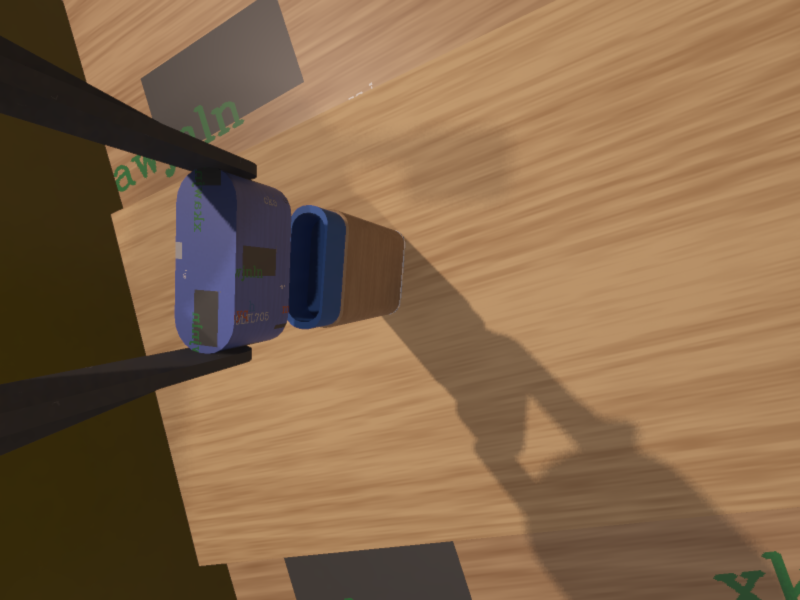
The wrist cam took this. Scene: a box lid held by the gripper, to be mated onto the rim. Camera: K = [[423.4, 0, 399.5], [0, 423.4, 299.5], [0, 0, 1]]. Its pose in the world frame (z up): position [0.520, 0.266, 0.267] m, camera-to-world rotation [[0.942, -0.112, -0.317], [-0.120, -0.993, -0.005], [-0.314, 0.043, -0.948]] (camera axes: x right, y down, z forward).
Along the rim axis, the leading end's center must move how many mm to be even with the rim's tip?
22.7 mm
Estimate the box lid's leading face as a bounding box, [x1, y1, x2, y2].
[237, 187, 291, 340]
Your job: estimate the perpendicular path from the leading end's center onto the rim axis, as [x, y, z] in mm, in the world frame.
[4.7, -1.3, 0.0]
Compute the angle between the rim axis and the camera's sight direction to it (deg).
31°
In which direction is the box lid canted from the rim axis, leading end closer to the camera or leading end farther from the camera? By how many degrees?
0°
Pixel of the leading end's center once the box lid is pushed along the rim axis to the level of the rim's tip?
(295, 266)
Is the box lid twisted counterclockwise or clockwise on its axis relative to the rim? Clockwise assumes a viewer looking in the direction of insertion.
Counterclockwise
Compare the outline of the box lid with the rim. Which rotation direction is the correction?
Clockwise
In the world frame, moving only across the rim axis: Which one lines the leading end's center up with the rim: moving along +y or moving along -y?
-y
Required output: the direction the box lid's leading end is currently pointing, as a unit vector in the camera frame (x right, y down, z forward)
[0.31, -0.05, 0.95]
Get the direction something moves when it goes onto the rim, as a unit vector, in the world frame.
[0.00, 0.00, -1.00]
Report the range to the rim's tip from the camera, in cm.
18.8 cm
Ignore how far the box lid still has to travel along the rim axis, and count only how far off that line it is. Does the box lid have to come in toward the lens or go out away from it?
in
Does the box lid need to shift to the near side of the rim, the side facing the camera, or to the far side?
near
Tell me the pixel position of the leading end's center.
(263, 264)
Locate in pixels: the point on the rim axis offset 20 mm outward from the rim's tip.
(278, 266)
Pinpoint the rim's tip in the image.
(305, 267)
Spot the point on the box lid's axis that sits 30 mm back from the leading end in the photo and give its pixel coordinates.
(205, 261)
